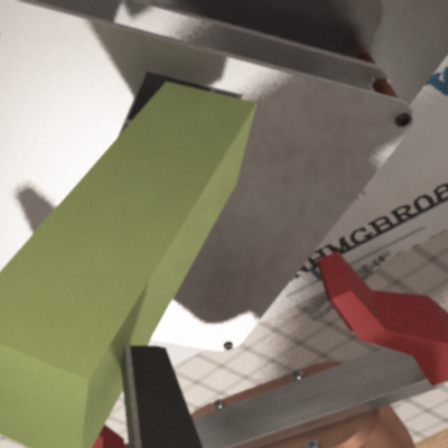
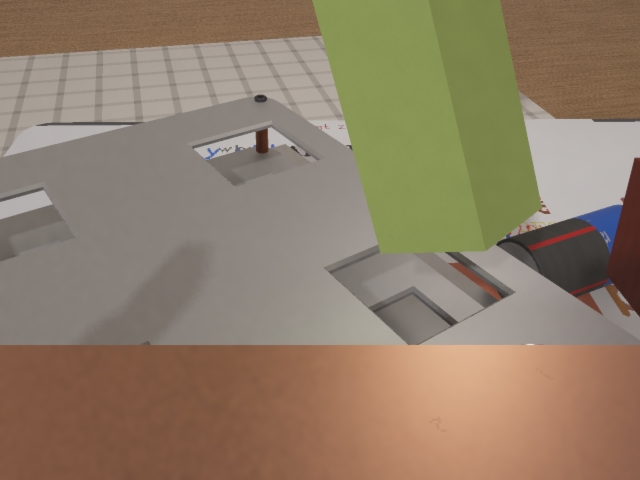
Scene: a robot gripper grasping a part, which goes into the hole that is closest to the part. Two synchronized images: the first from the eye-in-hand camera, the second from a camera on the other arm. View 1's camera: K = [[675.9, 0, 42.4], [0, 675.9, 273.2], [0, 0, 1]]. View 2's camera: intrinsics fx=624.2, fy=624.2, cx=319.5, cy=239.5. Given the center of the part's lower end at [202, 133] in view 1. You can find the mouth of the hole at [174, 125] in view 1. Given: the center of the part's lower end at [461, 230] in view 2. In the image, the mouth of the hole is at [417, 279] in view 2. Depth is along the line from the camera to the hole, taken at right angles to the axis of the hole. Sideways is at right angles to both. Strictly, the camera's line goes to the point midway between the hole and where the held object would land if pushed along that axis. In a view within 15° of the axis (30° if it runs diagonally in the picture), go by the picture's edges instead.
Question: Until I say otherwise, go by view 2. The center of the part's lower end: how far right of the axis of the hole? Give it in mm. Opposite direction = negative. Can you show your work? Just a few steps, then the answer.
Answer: Tip at [461, 230], hole at [417, 279]
Gap along the axis ≈ 14.1 mm
Pushed straight in, it lands at [452, 276]
Its miss has a component of 33.7 px right
Scale that way ≈ 4.09 px/mm
Offset = 33.7 / 4.09 = 8.2 mm
So: 8.2
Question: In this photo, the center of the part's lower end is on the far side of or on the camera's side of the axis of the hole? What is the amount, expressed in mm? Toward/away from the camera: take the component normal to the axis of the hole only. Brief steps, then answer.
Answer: View 2: tip at [461, 230], hole at [417, 279]
View 1: tip at [202, 133], hole at [174, 125]
Let g be the gap along the axis, d the offset away from view 2's camera, and s the offset to the right in view 2
s ≈ 8.2 mm
In view 2 it looks 13.0 mm out along the axis: 0.78 g + 0.63 d - 0.02 s = 13.0
In view 1 it looks 4.6 mm out along the axis: 0.58 g - 0.81 d - 0.1 s = 4.6
Solving: g = 14.1 mm, d = 3.4 mm
So: Far side, 3.4 mm
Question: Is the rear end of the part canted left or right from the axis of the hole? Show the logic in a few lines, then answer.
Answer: Tip at [461, 230]
30 mm back along its center line: [431, 106]
If it were straight, that would be at [483, 113]
The difference has a component of 52.7 px left
At about 4.69 px/mm, that's 52.7 / 4.69 = 11.2 mm
Its rear end leans asin(11.2 / 30) = 22° that way, so its tip points right
So: Left
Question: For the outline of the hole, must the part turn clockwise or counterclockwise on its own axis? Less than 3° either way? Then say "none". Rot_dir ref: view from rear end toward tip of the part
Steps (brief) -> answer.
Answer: Across its tip, its midline runs from [413, 233] to [515, 228]
Matched to the hole, that would run from [422, 228] to [506, 233]
So it's rolled about 15° counterclockwise
So: Clockwise
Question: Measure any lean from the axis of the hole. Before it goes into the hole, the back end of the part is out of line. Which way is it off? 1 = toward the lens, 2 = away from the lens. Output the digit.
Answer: 2
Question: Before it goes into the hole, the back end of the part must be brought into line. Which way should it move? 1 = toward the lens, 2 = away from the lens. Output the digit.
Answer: 1
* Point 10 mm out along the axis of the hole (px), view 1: [178, 143]
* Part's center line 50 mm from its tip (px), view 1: [145, 216]
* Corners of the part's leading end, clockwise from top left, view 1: [166, 81], [256, 102], [236, 183], [154, 160]
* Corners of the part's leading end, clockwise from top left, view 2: [380, 253], [442, 215], [542, 207], [485, 251]
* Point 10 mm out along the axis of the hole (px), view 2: [422, 247]
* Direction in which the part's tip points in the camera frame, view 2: [0.27, 0.93, 0.23]
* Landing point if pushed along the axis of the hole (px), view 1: [195, 108]
